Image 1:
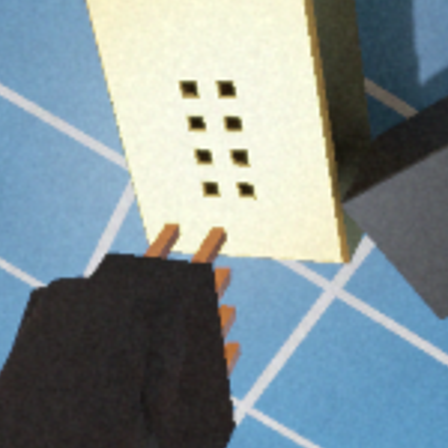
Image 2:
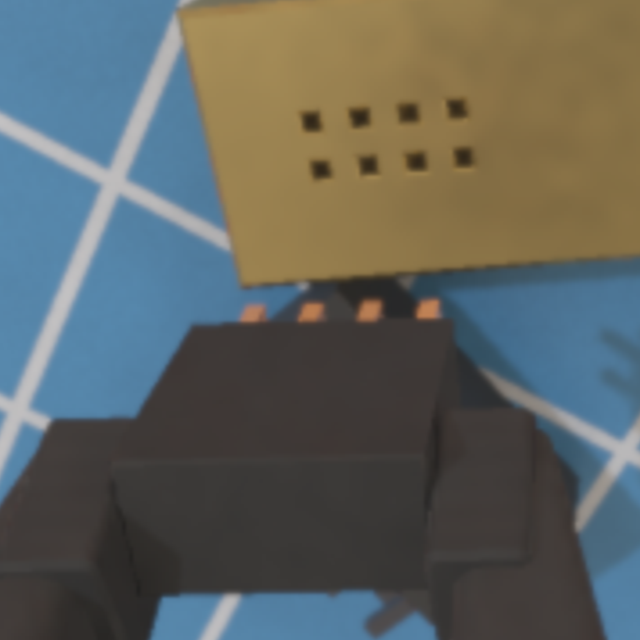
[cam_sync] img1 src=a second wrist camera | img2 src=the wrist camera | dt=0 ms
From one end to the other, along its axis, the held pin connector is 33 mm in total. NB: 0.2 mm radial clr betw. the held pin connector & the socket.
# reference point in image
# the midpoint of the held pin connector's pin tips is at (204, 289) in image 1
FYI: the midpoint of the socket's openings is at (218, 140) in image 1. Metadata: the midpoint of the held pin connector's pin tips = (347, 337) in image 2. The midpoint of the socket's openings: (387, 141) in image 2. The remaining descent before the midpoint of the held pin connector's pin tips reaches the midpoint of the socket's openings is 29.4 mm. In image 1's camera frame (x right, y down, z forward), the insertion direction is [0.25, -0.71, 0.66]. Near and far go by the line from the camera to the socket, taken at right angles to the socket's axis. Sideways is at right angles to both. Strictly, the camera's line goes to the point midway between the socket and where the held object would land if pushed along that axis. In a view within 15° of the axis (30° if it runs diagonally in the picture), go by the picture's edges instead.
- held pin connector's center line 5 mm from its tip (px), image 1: (188, 317)

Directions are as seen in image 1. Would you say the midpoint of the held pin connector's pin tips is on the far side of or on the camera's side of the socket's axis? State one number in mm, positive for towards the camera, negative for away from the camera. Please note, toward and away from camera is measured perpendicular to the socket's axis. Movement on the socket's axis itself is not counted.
5.5

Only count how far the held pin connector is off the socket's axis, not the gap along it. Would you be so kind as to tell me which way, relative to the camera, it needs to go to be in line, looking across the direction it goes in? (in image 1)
Away from the camera
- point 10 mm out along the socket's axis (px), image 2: (370, 168)
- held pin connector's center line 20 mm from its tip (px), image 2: (308, 442)

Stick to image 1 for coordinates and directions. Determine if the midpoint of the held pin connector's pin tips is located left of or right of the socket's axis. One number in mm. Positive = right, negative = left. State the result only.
8.1

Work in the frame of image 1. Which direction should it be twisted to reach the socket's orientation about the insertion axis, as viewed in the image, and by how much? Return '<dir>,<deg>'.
counterclockwise,4

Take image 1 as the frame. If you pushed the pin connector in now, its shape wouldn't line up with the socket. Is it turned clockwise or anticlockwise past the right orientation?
It's turned clockwise past it.
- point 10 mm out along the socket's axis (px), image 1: (188, 183)
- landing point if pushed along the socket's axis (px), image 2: (398, 232)

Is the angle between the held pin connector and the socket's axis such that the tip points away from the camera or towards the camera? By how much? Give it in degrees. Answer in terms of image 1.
2° away
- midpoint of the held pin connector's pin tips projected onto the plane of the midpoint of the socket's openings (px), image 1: (290, 146)
